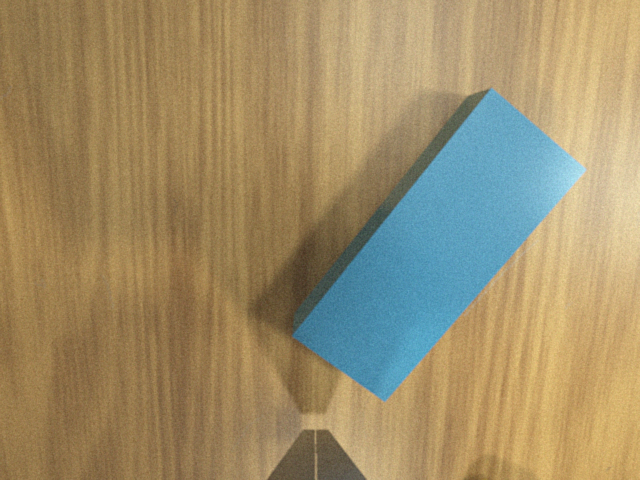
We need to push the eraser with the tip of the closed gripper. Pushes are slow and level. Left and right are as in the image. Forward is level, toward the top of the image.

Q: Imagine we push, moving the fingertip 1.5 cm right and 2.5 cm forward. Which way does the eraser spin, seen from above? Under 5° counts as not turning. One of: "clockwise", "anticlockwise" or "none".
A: none

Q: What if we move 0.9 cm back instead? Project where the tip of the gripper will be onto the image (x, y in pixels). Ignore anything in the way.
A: [315, 478]
